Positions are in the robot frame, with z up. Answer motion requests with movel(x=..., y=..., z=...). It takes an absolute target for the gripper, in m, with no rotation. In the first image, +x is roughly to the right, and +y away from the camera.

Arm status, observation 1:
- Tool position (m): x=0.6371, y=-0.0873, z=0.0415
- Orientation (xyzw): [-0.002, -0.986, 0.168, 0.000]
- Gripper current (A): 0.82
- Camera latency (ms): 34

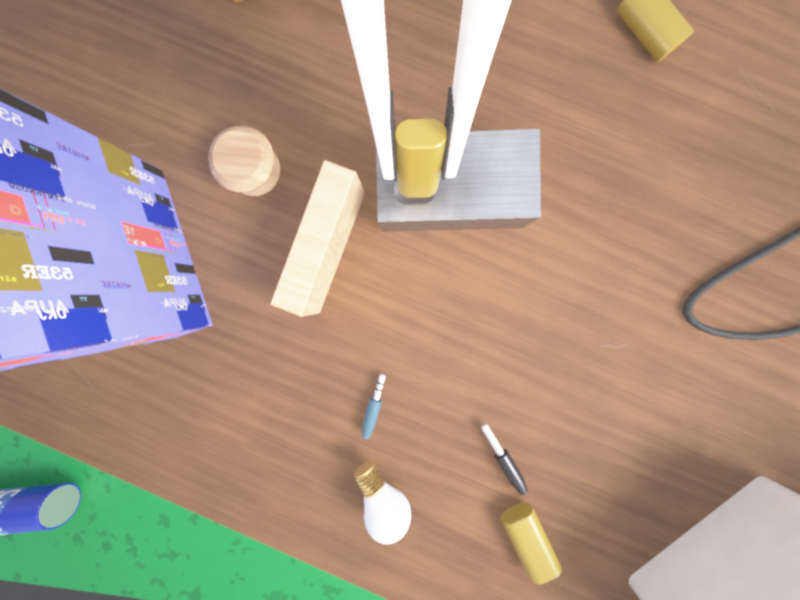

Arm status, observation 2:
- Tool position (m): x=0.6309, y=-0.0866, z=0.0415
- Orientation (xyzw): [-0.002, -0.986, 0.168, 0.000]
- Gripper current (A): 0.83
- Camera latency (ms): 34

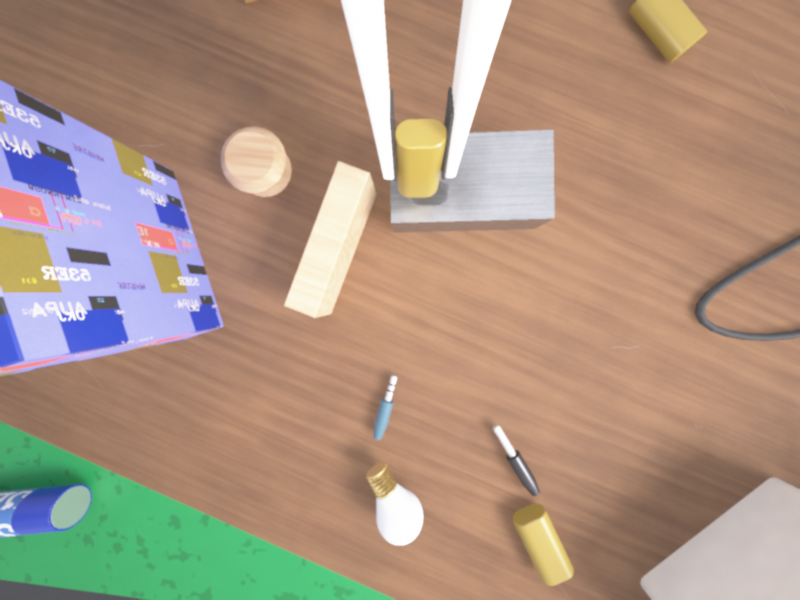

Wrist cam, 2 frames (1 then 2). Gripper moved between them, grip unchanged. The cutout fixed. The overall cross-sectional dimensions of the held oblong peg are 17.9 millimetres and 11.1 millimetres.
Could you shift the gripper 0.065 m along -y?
movel(x=0.6309, y=-0.1516, z=0.0415)

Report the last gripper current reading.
0.83 A

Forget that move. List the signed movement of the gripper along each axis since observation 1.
x=-0.0062, y=0.0007, z=0.0000
